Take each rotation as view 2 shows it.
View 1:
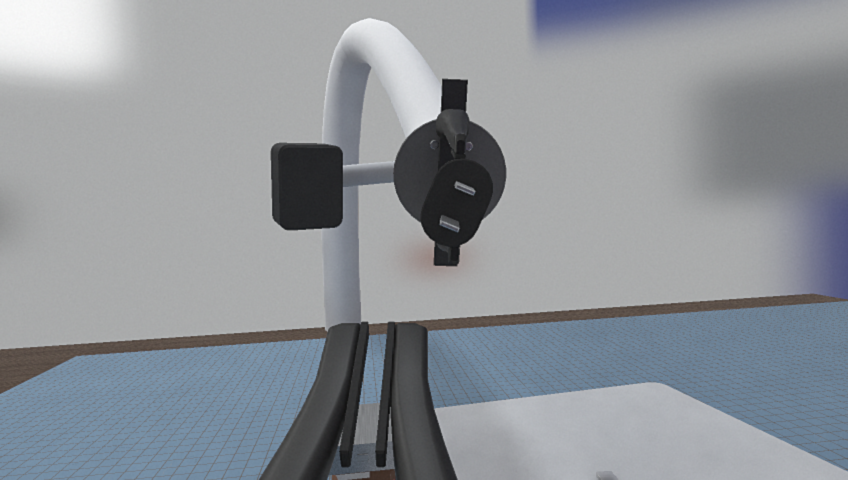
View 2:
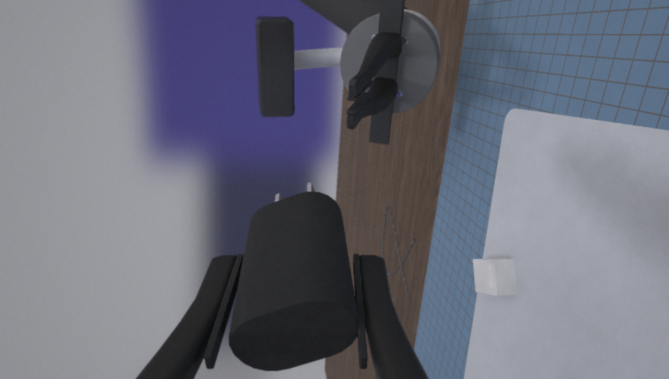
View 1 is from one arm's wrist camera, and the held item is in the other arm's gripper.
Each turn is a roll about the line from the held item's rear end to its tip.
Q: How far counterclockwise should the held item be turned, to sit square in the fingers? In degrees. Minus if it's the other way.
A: -20
